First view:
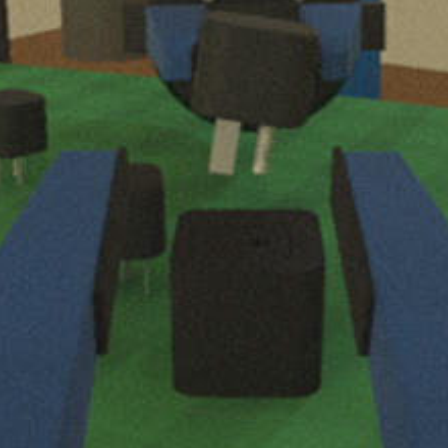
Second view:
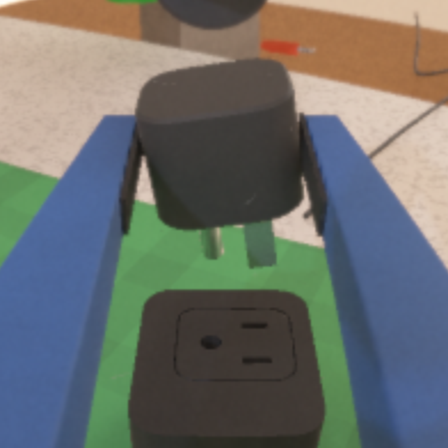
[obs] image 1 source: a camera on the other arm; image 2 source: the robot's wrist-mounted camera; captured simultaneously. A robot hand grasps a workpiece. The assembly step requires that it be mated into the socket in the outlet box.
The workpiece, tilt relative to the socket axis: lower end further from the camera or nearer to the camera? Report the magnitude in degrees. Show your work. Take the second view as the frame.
If it were straight, the workpiece would be seen about 55° from end-on
It's seen about 53° from end-on
Its tail end leans 55 - 53 = 2° nearer to the camera, so its lower end points further from the camera
Final answer: Further, 2°

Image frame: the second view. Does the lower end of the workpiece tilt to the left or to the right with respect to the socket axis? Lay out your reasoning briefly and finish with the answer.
Lower end at (239, 251)
30 mm back along its center line: (221, 135)
If it were straight, that would be at (243, 131)
The difference has a component of 22.1 px to the left
At about 4.83 px/mm, that's 22.1 / 4.83 = 4.6 mm
Its tail end leans asin(4.6 / 30) = 9° that way, so its lower end points to the right
Final answer: Right

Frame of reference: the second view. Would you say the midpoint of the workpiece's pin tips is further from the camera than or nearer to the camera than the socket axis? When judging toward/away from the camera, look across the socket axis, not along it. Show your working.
The second view: lower end at (239, 251), socket at (234, 342)
The first view: lower end at (239, 170), socket at (240, 242)
Let g be the gap along the axis, d the offset away from the second view's camera, and s the offset to the right in the second view
s ≈ -0.2 mm
In the second view it looks 20.8 mm out along the axis: 0.73 g + 0.68 d = 20.8
In the first view it looks 19.9 mm out along the axis: 0.93 g - 0.37 d + 0.03 s = 19.9
Solving: g = 23.5 mm, d = 5.3 mm
Final answer: Further
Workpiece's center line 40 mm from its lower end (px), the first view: (261, 26)
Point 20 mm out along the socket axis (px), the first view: (240, 176)
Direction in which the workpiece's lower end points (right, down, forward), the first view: [-0.12, 0.96, 0.27]
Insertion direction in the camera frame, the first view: [0.04, 0.96, 0.29]
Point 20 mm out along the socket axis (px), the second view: (238, 278)
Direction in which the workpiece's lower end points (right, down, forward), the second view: [0.19, 0.90, 0.40]
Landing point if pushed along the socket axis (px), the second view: (235, 327)
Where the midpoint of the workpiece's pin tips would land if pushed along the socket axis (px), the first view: (239, 249)

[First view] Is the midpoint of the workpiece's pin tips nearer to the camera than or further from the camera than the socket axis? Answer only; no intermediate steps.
Nearer

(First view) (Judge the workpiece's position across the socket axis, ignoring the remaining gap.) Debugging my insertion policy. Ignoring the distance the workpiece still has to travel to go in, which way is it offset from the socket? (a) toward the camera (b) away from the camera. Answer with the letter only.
a
